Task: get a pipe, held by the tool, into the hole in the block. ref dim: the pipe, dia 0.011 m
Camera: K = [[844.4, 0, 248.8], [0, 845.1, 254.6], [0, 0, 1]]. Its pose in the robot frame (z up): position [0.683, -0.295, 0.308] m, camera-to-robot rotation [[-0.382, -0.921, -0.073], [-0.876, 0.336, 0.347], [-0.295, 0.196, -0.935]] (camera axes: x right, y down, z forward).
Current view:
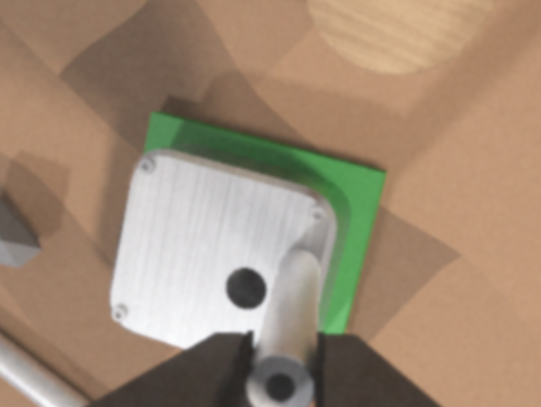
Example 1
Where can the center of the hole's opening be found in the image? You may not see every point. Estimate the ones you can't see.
[246, 288]
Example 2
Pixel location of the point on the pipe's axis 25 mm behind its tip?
[294, 293]
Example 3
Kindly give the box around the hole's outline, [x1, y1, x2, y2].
[225, 267, 267, 310]
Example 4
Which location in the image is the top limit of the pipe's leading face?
[298, 249]
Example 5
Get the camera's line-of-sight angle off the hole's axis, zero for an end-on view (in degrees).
22
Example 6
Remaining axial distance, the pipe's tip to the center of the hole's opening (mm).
1.3 mm
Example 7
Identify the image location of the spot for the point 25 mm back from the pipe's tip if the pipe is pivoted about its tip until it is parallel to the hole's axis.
[272, 293]
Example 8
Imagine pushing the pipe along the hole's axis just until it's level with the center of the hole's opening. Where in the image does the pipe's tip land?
[299, 269]
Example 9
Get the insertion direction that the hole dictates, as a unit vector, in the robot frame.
[0.00, 0.00, -1.00]
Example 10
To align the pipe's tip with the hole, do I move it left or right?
left
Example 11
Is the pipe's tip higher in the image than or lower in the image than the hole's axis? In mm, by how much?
6.2 mm higher
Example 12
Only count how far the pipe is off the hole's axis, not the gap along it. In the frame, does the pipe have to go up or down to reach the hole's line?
It has to go down in the frame.
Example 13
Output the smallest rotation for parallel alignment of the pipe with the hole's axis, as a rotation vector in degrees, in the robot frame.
[-11, 4, 0]
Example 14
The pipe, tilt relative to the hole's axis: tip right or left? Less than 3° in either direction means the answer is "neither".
left
